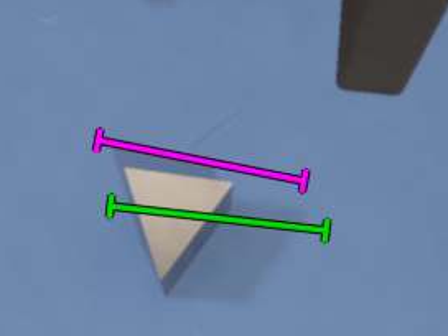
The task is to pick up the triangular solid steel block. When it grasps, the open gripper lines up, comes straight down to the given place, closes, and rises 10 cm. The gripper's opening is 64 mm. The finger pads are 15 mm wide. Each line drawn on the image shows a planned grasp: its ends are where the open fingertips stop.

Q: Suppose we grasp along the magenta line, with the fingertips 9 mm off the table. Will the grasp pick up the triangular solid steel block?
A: No.
